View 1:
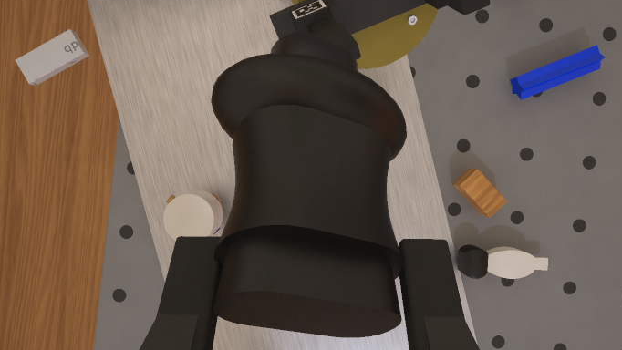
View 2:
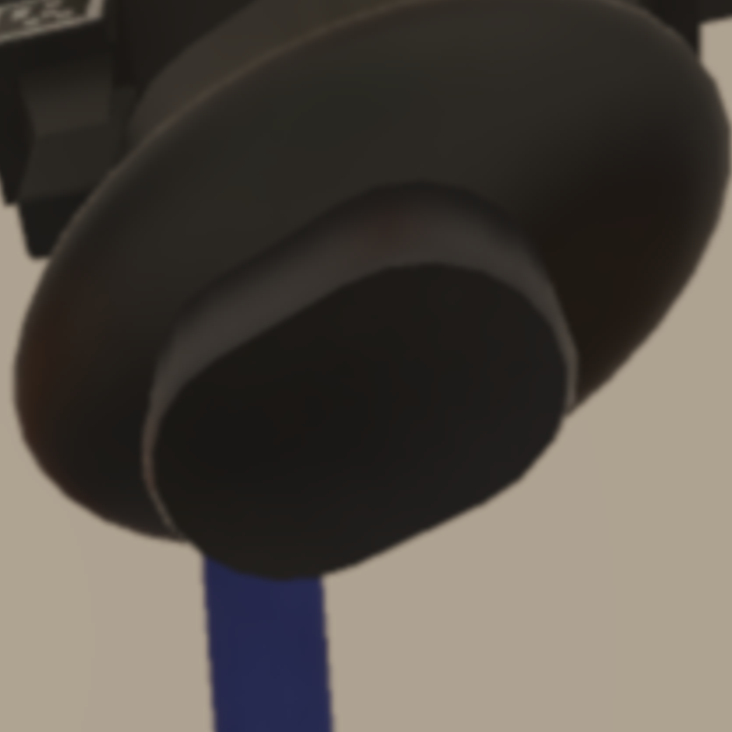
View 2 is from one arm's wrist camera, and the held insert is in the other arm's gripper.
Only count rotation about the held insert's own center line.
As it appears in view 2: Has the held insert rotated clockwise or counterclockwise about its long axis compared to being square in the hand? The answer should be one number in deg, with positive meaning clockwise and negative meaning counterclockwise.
-23
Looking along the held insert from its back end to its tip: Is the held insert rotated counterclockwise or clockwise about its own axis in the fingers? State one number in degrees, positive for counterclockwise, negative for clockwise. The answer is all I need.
-23
